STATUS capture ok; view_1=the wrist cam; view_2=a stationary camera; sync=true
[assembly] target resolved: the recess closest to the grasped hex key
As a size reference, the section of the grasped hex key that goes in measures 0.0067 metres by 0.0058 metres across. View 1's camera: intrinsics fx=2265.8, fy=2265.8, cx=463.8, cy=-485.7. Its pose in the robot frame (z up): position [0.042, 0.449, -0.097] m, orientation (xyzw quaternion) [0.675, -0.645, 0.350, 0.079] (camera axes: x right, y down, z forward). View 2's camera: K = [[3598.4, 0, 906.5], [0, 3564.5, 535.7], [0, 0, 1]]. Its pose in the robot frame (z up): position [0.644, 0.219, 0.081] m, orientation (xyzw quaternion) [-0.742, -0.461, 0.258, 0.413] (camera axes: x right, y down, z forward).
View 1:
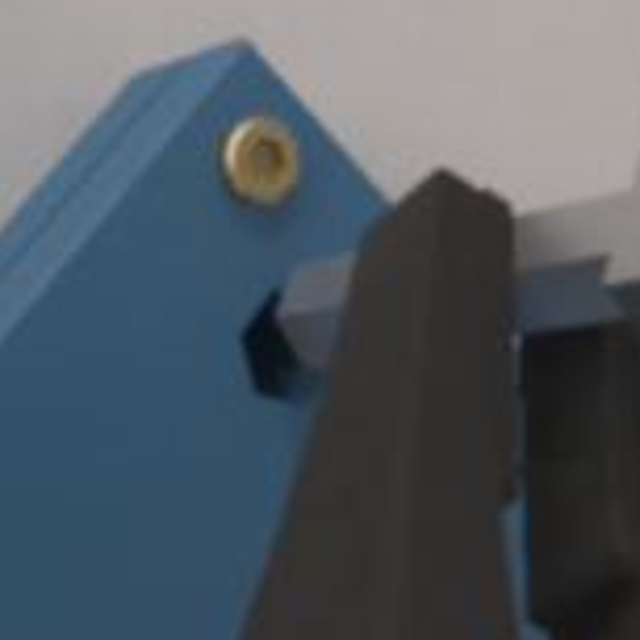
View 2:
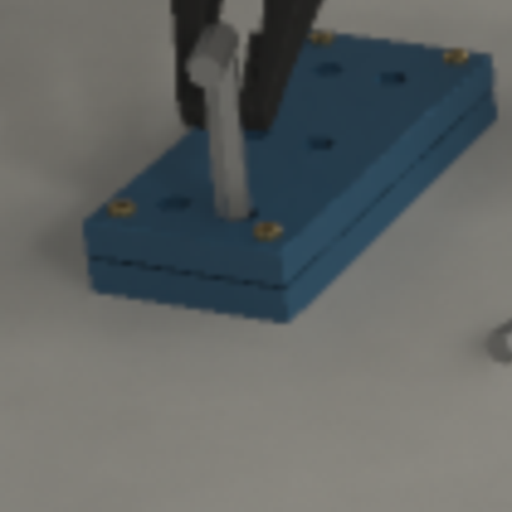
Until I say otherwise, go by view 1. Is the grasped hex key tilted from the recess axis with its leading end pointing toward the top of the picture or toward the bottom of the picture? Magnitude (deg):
down, 1°
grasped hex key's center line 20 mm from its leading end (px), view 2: (225, 117)
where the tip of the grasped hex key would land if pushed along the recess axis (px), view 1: (311, 315)
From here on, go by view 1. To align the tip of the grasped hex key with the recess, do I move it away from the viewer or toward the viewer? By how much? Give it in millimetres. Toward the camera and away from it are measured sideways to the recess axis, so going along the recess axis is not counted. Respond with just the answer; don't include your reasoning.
toward, 1.8 mm
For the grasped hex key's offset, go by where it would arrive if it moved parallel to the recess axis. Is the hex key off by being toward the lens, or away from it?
Away from the lens, 1.8 mm.
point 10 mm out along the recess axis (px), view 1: (380, 335)
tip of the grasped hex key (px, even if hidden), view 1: (320, 313)
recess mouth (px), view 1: (288, 348)
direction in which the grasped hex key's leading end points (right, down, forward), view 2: [-0.02, 0.85, 0.53]
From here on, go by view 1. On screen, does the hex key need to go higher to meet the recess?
No
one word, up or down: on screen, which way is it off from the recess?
up
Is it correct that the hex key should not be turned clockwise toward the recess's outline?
No
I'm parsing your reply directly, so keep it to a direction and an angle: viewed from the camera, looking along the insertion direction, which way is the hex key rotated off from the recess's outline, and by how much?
counterclockwise 16°
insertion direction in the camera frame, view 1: [-0.57, 0.34, 0.74]
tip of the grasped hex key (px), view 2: (233, 214)
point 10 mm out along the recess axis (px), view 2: (234, 166)
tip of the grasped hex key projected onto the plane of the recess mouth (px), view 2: (234, 219)
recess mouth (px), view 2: (240, 214)
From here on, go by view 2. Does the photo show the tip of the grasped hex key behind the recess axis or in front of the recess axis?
in front
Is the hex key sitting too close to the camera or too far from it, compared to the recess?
Too close
